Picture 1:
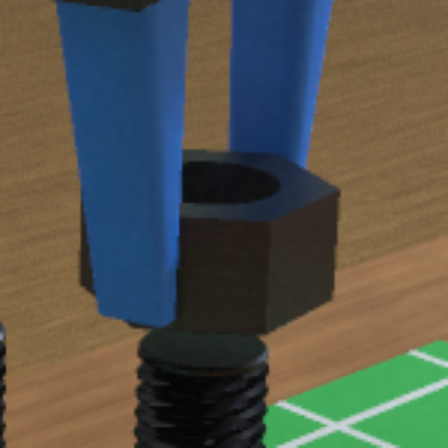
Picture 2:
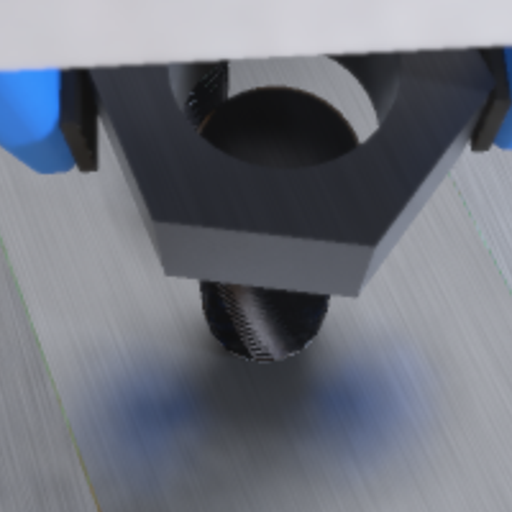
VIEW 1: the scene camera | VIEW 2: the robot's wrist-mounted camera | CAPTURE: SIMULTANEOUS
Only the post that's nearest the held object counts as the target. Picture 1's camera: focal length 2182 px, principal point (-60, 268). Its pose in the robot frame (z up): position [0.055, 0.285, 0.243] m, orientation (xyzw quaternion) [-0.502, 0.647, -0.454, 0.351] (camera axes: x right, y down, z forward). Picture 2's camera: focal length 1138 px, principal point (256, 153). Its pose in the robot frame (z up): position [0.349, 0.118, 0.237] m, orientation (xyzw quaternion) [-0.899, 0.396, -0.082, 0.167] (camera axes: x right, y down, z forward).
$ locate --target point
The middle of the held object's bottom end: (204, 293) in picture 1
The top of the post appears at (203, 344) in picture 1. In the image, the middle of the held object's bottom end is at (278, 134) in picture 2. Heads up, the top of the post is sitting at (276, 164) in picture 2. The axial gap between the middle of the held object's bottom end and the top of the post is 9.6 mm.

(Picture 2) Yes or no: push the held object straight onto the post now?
Yes. It's lined up and straight, so push it straight on.
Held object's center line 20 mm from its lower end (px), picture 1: (209, 184)
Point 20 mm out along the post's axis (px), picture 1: (208, 237)
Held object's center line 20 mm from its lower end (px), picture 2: (284, 61)
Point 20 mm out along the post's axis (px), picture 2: (282, 101)
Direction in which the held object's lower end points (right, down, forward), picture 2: [-0.01, 0.37, 0.93]
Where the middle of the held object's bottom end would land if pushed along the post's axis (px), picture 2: (276, 162)
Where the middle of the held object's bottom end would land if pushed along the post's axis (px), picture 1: (202, 343)
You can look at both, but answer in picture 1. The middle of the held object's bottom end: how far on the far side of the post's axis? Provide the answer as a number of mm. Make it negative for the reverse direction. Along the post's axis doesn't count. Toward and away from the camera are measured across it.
0
